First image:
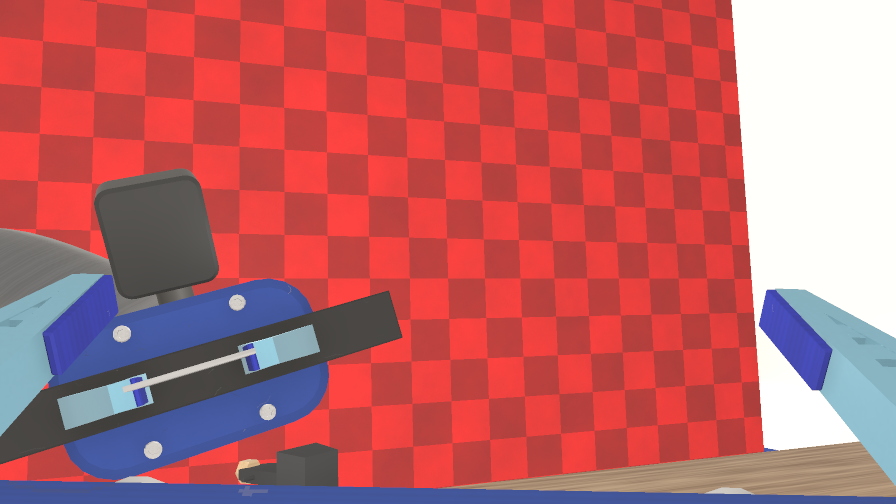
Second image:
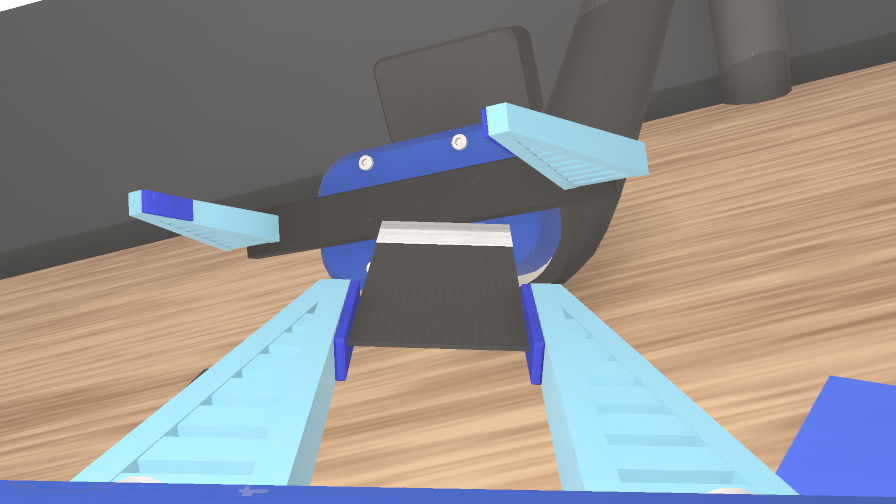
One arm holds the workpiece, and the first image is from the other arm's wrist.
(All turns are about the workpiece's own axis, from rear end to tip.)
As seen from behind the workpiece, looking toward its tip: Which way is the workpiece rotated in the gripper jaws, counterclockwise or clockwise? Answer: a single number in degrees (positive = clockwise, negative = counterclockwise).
0
